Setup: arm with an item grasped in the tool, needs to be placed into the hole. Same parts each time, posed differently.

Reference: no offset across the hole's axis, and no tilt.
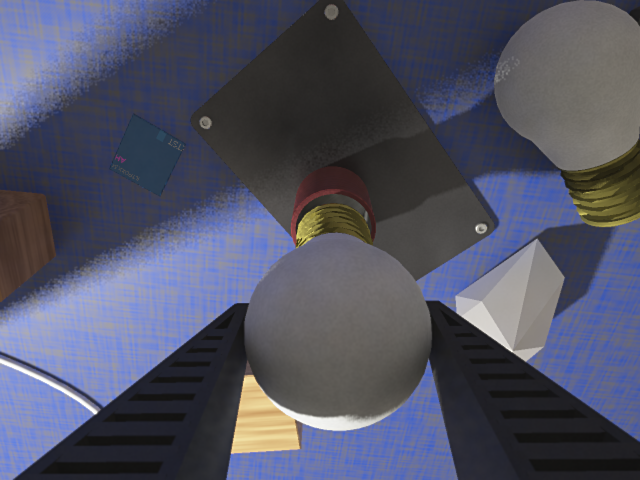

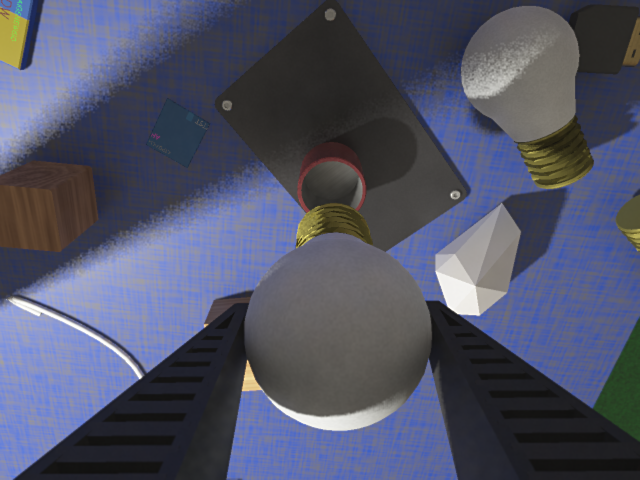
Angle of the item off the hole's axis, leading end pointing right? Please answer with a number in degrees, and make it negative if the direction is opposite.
0
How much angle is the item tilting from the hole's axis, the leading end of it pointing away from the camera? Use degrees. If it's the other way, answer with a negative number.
0
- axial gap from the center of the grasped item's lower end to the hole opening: 46.6 mm

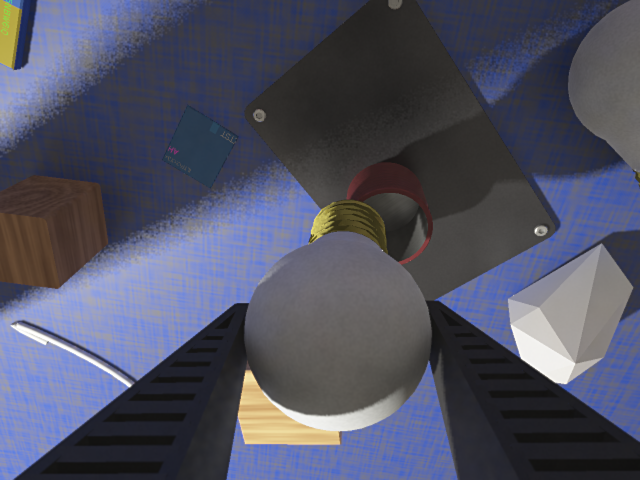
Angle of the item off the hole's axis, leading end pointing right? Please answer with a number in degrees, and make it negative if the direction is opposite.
1
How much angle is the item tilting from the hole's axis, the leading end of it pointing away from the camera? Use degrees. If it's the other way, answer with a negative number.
0
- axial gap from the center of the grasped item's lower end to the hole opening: 2.2 mm

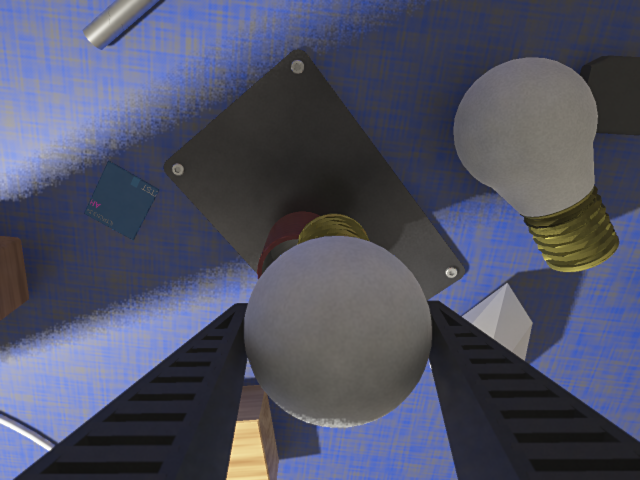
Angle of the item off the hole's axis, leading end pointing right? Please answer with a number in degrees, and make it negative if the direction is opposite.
0
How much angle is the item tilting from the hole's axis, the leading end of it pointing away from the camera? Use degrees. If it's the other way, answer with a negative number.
0
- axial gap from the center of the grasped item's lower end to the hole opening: 0.2 mm
